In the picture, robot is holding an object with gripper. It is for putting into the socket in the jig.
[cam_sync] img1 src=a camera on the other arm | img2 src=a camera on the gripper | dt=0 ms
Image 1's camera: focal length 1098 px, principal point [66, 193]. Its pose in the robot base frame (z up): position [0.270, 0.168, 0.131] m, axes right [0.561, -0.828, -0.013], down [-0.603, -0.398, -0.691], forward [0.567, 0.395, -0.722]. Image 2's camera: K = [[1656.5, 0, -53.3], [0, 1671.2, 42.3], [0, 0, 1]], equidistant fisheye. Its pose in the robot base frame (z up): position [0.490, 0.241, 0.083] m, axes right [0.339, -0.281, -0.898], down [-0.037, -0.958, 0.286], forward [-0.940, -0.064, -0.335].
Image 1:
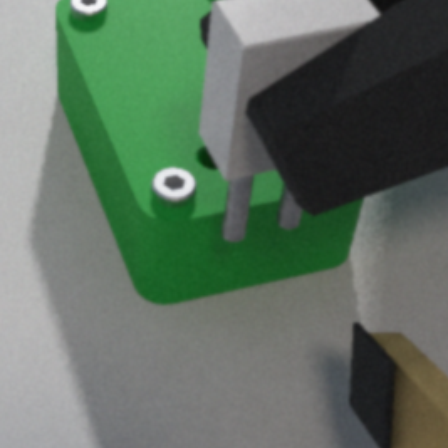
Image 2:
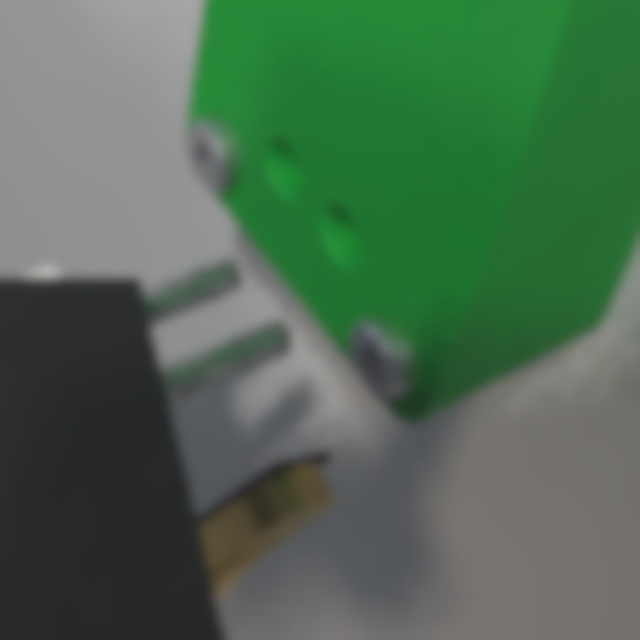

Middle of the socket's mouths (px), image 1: [239, 152]
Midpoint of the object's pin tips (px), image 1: [260, 226]
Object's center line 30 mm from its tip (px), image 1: [290, 54]
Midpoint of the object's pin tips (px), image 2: [256, 304]
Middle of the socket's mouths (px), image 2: [311, 202]
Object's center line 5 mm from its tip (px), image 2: [208, 325]
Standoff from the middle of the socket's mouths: 0.7 mm
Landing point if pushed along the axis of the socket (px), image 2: [263, 301]
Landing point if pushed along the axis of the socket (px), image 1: [260, 230]

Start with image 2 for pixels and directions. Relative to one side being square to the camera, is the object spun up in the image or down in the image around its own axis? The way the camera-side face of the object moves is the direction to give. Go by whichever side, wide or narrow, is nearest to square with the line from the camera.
Up

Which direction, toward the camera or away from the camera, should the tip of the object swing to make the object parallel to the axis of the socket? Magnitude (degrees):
0 degrees

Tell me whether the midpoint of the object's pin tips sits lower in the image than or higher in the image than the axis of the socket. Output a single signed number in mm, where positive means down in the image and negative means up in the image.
6.0

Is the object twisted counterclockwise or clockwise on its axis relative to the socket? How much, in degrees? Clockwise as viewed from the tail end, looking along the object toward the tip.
Counterclockwise, 1 degree

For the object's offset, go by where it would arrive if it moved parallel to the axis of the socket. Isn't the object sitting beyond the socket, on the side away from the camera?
Yes

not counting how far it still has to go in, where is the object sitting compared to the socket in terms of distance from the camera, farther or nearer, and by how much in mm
farther, 14.2 mm

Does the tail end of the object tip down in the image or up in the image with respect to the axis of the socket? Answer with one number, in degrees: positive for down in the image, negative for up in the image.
0

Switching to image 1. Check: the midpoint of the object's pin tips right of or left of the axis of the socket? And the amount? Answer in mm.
Right, 4.6 mm

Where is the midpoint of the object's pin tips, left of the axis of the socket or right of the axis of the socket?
Right
